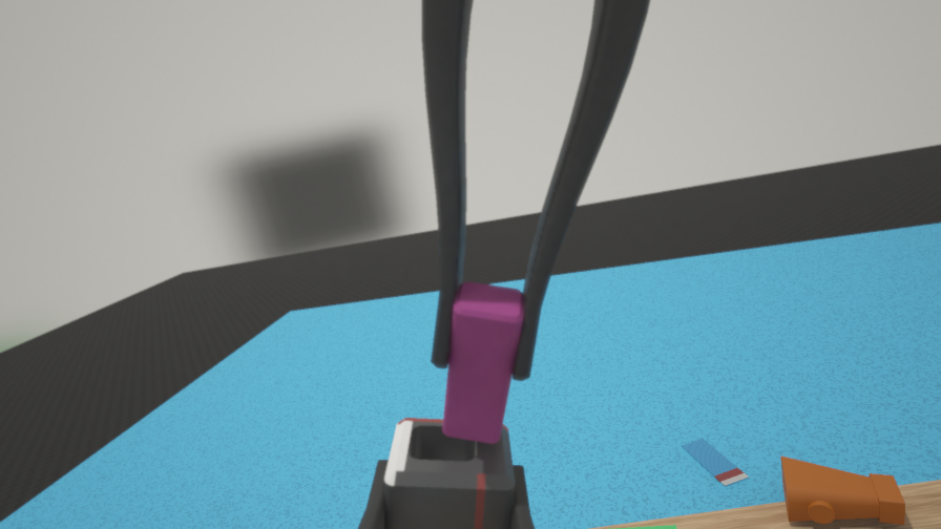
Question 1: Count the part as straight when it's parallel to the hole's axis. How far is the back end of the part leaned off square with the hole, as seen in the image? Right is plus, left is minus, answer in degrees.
2°
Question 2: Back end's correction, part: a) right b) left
b
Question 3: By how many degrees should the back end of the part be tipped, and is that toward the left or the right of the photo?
2°, toward the left.
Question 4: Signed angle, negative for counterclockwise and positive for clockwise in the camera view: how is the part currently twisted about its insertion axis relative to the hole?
6°
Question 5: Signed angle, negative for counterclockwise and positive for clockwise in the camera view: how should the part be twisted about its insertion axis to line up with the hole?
-6°
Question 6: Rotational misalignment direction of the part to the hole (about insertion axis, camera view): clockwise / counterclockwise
clockwise
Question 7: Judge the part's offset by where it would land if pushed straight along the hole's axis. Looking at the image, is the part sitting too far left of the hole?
No
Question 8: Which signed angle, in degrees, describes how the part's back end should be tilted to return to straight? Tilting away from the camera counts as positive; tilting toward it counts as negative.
+17°
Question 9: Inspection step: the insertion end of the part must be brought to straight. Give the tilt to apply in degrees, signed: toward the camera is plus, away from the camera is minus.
17°
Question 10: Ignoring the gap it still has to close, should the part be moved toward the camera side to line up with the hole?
Yes
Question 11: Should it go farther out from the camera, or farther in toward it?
Farther in toward the camera, 5 mm.
